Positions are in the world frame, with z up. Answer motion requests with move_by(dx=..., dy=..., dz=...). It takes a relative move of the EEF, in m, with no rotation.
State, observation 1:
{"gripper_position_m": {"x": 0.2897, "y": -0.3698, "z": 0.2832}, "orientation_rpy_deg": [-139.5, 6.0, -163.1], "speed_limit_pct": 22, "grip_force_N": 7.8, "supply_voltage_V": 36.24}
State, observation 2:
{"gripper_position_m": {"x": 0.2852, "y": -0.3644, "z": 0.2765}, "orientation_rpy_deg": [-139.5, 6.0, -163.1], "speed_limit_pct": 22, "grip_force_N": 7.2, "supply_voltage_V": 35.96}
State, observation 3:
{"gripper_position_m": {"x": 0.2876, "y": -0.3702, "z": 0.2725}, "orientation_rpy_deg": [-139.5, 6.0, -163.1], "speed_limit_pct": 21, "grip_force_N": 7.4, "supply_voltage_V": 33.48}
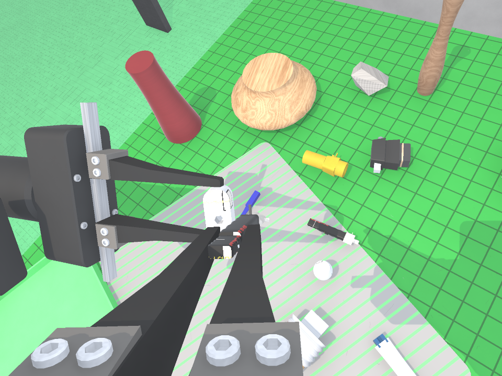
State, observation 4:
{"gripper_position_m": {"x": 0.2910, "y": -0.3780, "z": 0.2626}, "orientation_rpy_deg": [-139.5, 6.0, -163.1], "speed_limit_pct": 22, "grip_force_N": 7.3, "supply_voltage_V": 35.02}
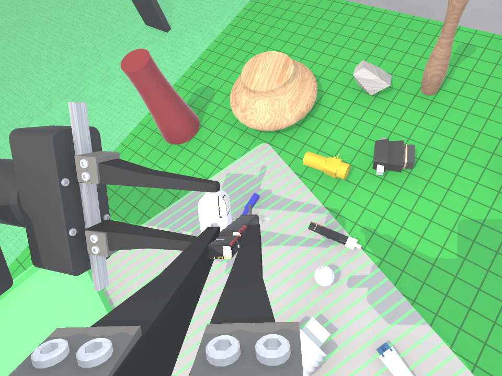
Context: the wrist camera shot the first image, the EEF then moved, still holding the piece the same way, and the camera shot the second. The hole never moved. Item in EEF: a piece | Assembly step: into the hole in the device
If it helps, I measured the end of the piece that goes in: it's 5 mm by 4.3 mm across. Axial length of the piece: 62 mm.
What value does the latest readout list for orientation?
[-139.5, 6.0, -163.1]
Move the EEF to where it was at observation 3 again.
move_by(dx=-0.0034, dy=0.0078, dz=0.0099)
